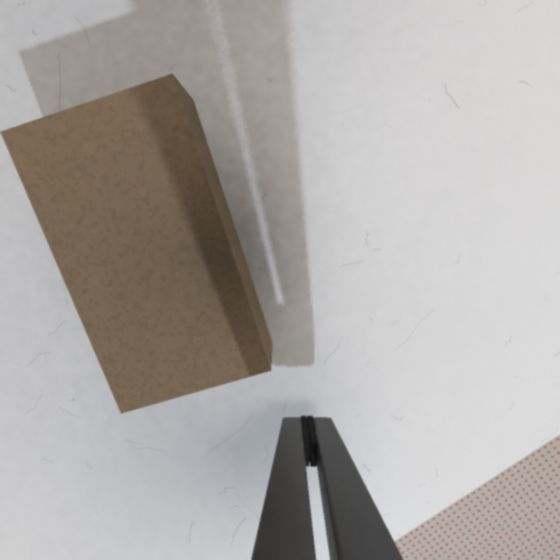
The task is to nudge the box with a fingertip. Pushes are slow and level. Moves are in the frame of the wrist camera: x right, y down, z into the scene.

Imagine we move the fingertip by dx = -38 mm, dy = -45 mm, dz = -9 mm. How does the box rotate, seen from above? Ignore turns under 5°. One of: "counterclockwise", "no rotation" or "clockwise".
no rotation

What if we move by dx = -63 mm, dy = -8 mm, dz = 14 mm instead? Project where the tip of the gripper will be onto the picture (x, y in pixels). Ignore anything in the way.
(141, 392)

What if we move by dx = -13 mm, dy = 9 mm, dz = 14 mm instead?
(269, 434)

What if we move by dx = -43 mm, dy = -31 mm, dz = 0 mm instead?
(184, 338)

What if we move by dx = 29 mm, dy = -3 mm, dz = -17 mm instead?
(406, 438)

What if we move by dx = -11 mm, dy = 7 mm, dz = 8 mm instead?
(274, 436)
